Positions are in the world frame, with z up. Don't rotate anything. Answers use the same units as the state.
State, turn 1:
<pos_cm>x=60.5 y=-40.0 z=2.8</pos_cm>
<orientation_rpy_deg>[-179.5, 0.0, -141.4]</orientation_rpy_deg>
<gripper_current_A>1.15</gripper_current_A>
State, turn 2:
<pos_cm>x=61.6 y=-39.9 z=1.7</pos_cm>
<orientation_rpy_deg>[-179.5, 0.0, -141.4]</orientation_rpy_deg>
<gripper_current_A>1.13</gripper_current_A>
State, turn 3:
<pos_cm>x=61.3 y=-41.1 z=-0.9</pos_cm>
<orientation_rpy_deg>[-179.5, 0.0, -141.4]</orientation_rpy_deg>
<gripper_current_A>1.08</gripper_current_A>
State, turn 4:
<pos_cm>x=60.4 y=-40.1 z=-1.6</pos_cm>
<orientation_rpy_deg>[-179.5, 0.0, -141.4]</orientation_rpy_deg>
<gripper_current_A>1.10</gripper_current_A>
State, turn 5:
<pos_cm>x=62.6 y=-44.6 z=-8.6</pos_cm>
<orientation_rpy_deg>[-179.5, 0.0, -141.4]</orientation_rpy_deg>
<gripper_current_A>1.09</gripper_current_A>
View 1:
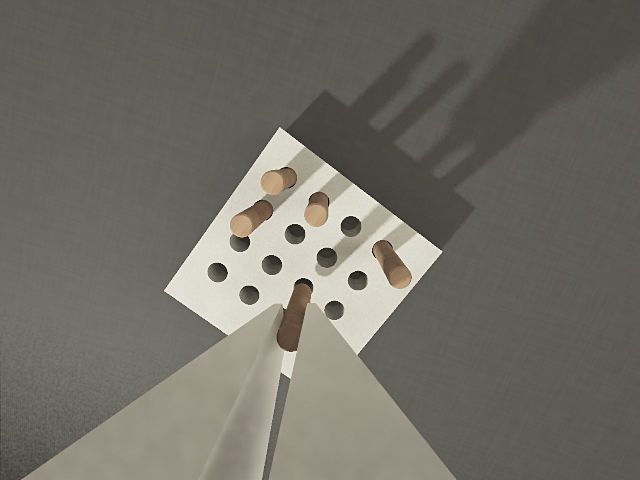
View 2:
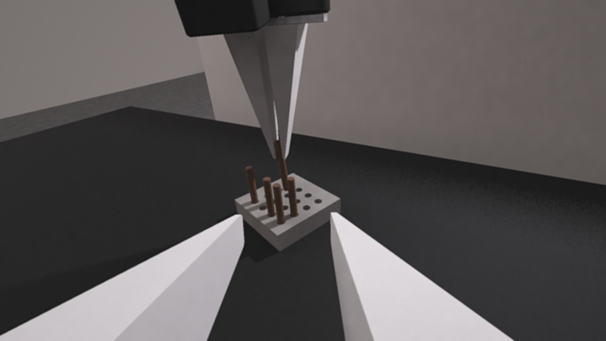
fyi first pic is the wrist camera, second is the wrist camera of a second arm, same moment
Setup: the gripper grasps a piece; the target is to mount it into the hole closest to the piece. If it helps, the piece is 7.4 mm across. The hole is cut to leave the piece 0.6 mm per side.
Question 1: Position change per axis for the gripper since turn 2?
x=1.0 y=-4.7 z=-10.3
